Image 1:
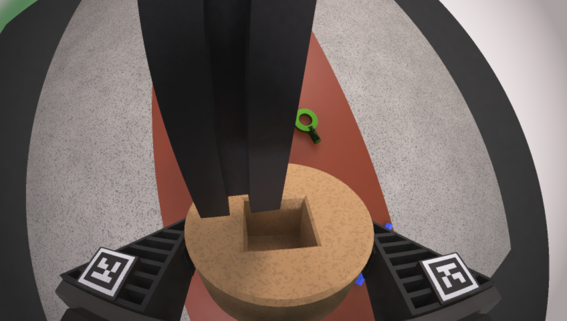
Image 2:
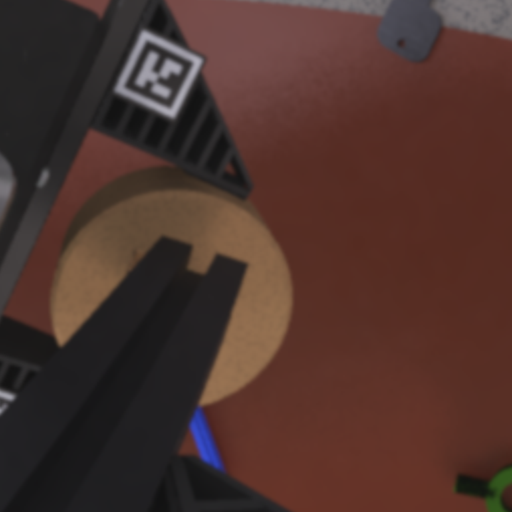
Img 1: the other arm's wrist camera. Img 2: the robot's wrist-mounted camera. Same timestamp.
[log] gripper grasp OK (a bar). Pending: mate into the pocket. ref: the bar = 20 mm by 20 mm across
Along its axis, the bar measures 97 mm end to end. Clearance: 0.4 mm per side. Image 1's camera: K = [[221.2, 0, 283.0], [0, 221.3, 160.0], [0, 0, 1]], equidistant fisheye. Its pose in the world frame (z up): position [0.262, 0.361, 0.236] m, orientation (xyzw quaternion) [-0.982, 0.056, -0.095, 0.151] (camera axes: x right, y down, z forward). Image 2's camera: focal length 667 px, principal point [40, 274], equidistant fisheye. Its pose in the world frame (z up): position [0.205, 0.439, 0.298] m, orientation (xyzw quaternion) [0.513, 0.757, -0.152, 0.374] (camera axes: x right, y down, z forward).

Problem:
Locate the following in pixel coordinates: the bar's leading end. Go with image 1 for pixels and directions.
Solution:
[236, 181]
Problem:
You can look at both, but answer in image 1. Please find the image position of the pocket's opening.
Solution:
[277, 220]
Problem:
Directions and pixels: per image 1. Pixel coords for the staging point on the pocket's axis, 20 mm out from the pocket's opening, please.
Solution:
[278, 164]
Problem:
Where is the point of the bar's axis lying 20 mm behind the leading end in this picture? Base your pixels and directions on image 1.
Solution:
[231, 124]
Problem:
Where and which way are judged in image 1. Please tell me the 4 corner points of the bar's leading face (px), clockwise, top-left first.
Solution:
[201, 158], [266, 152], [279, 209], [200, 218]
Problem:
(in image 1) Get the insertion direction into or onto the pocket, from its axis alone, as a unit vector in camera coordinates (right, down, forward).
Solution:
[-0.04, 0.85, 0.52]
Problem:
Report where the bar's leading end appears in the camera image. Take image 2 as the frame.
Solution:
[193, 290]
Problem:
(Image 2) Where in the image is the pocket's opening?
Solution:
[162, 303]
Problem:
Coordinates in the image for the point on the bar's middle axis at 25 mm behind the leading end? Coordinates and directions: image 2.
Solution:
[167, 334]
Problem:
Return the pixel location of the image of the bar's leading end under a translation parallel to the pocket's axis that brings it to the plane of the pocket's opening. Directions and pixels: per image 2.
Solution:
[188, 266]
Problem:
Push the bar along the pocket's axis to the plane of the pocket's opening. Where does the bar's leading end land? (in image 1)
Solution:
[240, 216]
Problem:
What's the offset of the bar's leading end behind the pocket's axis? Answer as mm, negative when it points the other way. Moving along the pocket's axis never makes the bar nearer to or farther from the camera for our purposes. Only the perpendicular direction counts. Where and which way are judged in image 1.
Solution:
2.4
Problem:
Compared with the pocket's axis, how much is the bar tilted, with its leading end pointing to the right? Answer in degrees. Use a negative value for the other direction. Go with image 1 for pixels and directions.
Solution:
-2
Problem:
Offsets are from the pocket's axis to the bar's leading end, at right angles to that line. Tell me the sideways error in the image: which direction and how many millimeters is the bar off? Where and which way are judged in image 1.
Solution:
Left, 11.2 mm
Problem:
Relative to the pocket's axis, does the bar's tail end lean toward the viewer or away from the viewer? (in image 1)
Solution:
toward
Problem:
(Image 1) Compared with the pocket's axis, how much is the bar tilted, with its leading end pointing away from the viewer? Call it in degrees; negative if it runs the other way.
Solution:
17
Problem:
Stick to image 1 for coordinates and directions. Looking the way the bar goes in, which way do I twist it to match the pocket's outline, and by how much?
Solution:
Clockwise, 7°
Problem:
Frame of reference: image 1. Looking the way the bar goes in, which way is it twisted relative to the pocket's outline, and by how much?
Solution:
Counterclockwise, 7°
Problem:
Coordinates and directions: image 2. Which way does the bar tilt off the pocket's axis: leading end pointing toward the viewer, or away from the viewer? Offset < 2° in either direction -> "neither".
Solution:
away
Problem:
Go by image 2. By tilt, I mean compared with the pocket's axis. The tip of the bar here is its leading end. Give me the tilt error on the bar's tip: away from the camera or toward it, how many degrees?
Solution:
Away from the camera, 7°
